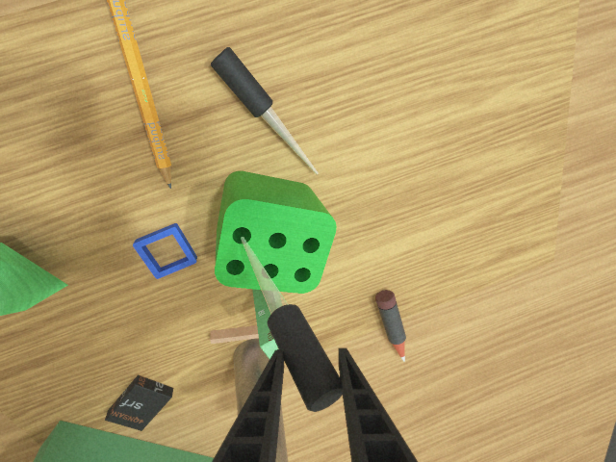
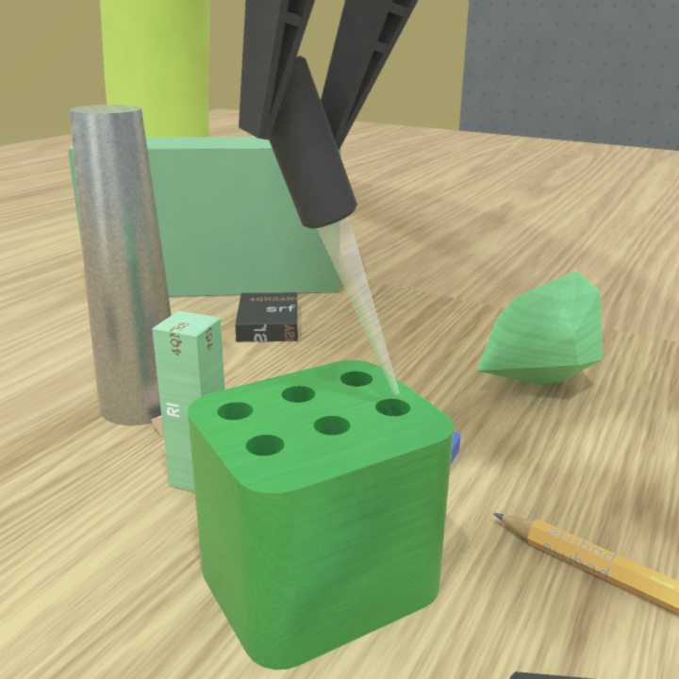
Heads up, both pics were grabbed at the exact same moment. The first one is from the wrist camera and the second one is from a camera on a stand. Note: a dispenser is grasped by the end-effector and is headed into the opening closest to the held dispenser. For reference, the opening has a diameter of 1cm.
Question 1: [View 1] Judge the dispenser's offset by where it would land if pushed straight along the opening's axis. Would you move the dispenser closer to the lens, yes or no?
No
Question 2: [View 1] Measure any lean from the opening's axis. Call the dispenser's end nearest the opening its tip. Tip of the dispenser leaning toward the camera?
Yes
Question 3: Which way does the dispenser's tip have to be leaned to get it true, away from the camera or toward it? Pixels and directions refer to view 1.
Away
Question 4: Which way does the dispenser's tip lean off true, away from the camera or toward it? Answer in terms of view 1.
Toward
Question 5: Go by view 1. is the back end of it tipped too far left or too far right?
right
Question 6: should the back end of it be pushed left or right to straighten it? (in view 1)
left
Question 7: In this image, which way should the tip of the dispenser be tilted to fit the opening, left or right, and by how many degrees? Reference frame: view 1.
Right, 14 degrees
